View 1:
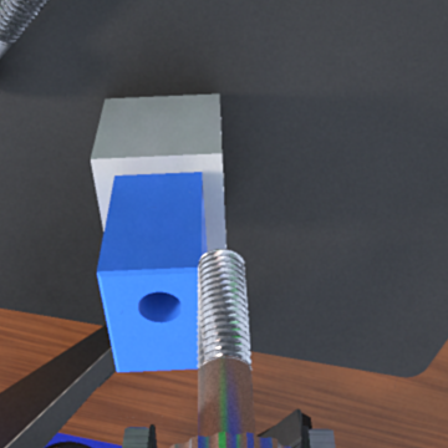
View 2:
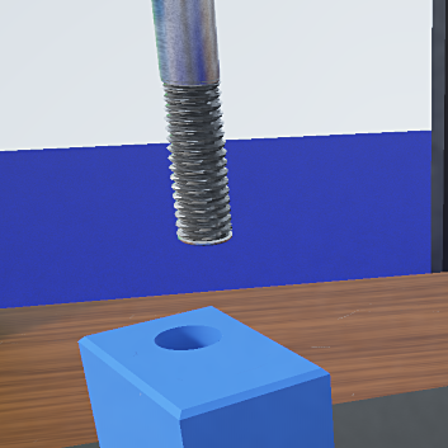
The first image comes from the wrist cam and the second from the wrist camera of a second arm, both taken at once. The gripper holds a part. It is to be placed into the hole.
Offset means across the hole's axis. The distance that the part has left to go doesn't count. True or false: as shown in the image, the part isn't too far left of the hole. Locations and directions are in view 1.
True
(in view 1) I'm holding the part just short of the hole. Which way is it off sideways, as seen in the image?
Right.
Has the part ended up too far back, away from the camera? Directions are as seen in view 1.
No
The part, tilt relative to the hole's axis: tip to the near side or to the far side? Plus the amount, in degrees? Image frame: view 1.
4° to the near side
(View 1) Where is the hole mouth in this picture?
(160, 307)
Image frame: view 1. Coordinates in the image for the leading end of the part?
(221, 263)
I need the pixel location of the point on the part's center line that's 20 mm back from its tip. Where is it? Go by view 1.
(223, 328)
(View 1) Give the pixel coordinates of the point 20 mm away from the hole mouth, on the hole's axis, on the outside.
(156, 364)
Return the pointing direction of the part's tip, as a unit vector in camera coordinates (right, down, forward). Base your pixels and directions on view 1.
[-0.03, -0.63, 0.78]
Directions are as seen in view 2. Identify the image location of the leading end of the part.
(205, 237)
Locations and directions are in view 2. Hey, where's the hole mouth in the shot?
(188, 337)
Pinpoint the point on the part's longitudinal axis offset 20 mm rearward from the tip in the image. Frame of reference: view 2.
(196, 140)
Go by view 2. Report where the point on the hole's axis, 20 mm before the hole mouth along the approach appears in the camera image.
(173, 232)
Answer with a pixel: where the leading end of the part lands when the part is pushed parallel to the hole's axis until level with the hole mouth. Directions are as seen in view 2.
(211, 283)
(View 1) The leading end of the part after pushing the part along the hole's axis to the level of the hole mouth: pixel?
(220, 236)
